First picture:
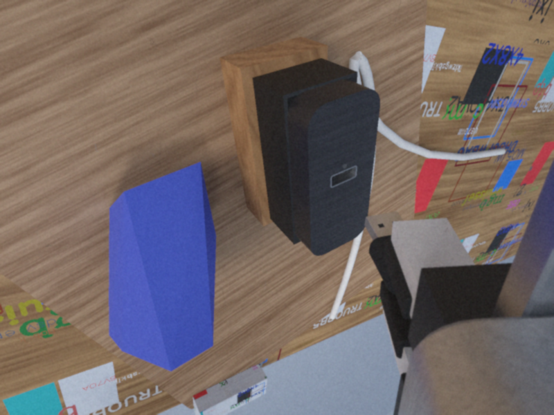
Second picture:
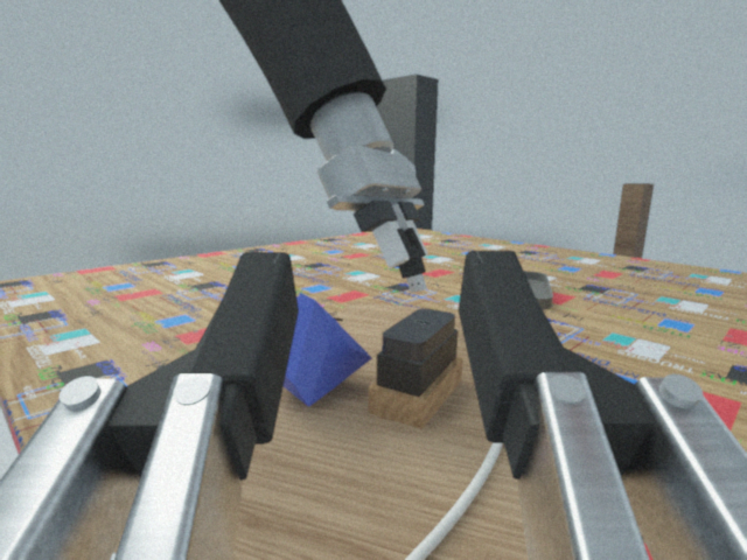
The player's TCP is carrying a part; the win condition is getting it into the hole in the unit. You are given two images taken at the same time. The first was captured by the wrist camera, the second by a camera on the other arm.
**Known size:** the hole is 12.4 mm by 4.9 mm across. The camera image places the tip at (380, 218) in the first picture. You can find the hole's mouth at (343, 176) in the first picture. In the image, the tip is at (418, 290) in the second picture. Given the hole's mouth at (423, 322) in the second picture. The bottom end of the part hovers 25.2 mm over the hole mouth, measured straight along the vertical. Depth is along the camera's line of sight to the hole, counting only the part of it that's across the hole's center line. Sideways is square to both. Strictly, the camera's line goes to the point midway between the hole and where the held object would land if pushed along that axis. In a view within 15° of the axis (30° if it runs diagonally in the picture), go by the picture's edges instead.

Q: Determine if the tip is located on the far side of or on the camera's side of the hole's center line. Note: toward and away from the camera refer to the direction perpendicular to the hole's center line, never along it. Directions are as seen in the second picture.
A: Camera's side
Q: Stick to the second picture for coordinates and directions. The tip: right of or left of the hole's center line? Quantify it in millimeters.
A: 4 mm left
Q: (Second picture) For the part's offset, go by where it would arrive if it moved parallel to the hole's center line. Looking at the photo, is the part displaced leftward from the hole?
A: Yes
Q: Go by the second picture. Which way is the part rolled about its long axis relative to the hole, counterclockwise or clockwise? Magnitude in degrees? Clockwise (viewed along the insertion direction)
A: 1 degree clockwise
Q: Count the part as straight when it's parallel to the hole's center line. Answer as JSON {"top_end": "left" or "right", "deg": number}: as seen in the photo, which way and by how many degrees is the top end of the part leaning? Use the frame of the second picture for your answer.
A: {"top_end": "left", "deg": 19}
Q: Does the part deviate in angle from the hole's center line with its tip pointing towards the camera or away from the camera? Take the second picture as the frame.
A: Towards
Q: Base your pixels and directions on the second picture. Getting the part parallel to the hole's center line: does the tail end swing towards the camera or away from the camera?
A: Towards
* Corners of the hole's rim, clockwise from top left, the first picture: (331, 176), (356, 166), (355, 176), (331, 186)
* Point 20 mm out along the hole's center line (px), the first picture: (378, 201)
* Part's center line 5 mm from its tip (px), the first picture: (386, 227)
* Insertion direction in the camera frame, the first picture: [-0.51, -0.53, 0.68]
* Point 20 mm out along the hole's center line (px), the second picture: (424, 297)
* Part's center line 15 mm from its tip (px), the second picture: (413, 271)
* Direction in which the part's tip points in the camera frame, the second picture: [0.31, 0.94, 0.12]
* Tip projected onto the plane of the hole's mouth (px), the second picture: (417, 322)
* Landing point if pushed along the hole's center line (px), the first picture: (337, 185)
